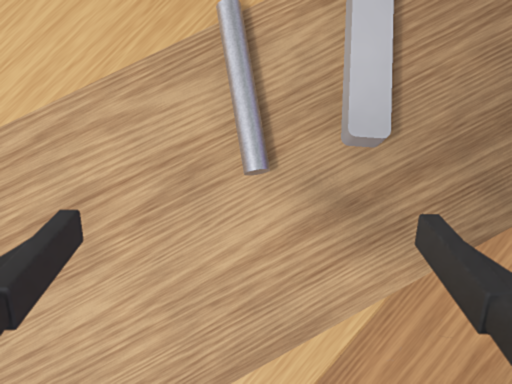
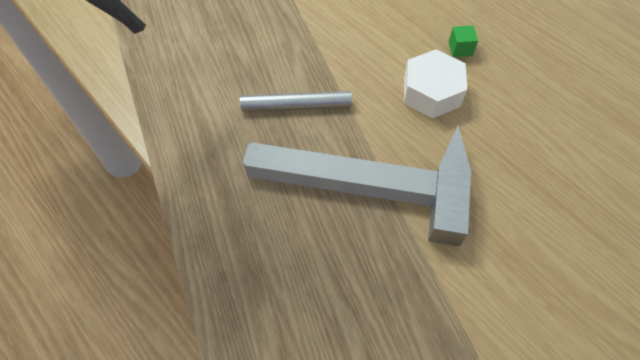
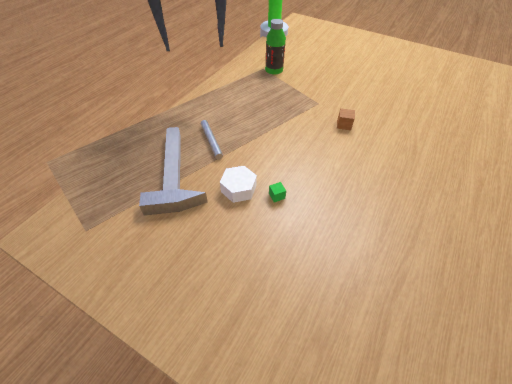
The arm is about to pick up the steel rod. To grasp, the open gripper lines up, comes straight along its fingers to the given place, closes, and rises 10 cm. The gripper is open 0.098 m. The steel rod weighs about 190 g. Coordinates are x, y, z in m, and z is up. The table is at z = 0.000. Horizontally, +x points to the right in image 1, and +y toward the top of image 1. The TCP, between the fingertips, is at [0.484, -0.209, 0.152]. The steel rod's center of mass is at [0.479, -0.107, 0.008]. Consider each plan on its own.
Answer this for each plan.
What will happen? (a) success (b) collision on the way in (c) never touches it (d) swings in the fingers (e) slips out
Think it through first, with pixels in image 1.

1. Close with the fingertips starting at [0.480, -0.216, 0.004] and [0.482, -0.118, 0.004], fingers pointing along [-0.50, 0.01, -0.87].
Open fingertips: [242, 259] and [246, 105]
Their height above the table: 0.004 m
Way in: a finger hits the steel rod at [251, 99].
Answer: b

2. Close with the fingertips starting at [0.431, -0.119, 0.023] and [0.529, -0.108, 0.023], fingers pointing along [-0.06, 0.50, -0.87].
Open fingertips: [162, 97] and [323, 80]
Their height above the table: 0.023 m
Way in: clear.
Between the pads: nothing. They close 0.005 m short of it.
Answer: c

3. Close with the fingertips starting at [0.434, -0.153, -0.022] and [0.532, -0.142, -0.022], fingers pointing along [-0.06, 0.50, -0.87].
Open fingertips: [177, 167] and [318, 152]
Their height above the table: -0.022 m
Way in: a finger hits the table at [166, 189].
Answer: b
